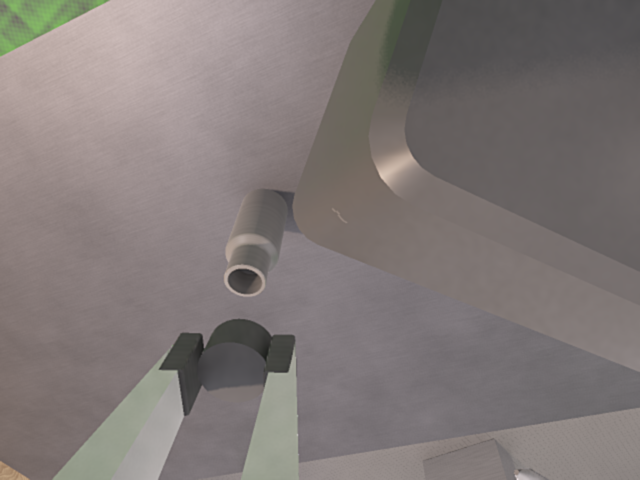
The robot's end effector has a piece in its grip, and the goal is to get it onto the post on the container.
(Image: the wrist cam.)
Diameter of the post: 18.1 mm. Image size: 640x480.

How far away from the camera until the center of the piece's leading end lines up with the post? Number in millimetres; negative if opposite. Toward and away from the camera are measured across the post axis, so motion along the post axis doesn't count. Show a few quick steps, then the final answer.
Leading end at (242, 347), post at (244, 281)
Gap along the axis ≈ 35.2 mm
Pushed straight on, it lands at (257, 281)
Its miss has a component of 3.2 px toward the camera
Scale that way ≈ 1.74 px/mm
Offset = 3.2 / 1.74 = 1.8 mm
Answer: 1.8
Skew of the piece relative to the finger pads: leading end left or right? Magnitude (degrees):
0 degrees
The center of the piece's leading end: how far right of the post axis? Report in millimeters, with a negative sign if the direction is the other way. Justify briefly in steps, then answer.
Leading end at (242, 347), post at (244, 281)
Gap along the axis ≈ 35.2 mm
Pushed straight on, it lands at (257, 281)
Its miss has a component of 12.5 px right
Scale that way ≈ 2.38 px/mm
Offset = 12.5 / 2.38 = 5.3 mm
Answer: 5.3
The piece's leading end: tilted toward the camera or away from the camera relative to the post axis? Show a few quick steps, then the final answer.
If it were straight, the piece would be seen about 51° from end-on
It's seen about 37° from end-on
Its rear end leans 51 - 37 = 14° toward the camera, so its leading end points away from the camera
Answer: away
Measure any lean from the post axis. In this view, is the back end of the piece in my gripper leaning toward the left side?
Yes
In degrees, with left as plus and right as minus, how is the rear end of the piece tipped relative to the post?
+4°
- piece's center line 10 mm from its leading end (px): (236, 364)
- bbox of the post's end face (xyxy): [223, 265, 266, 297]
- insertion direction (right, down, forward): [0.04, -0.59, 0.81]
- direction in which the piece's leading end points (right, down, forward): [0.04, -0.35, 0.93]
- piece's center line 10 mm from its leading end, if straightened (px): (236, 370)
